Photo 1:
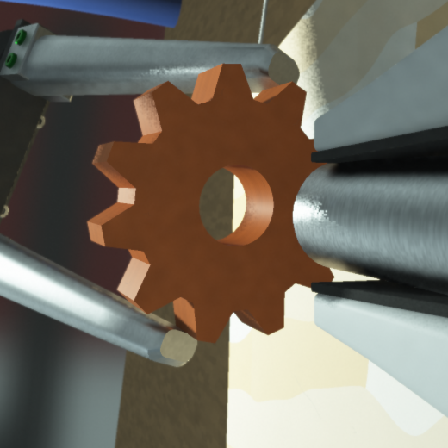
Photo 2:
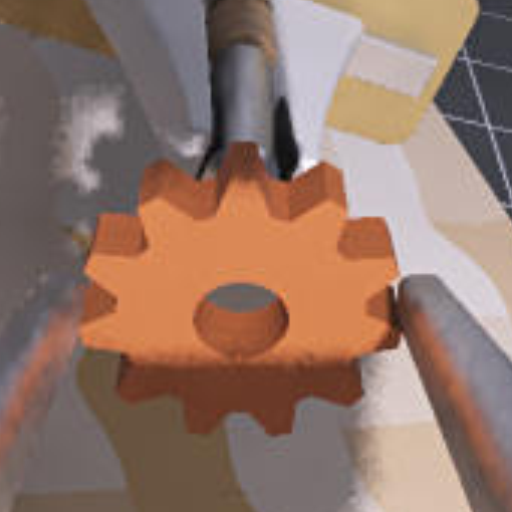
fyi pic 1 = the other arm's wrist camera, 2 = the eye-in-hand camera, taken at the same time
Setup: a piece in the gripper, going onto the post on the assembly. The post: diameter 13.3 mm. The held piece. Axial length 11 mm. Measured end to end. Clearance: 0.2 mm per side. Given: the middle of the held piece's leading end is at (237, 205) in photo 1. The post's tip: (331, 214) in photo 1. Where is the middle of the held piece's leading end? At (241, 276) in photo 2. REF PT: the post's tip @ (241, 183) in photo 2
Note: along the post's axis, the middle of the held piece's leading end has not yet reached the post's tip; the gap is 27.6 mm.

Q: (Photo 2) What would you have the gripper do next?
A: It's lined up and straight, so guide it straight on.
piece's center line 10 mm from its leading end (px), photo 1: (213, 203)
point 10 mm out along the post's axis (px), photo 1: (290, 210)
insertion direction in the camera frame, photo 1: [0.33, 0.07, -0.94]
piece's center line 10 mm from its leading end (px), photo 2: (241, 317)
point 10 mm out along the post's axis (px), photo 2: (241, 214)
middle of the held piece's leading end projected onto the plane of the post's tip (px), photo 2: (241, 183)
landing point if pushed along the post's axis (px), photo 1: (331, 213)
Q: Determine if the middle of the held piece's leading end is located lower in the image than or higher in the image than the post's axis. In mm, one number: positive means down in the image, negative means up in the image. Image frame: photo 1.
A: 0
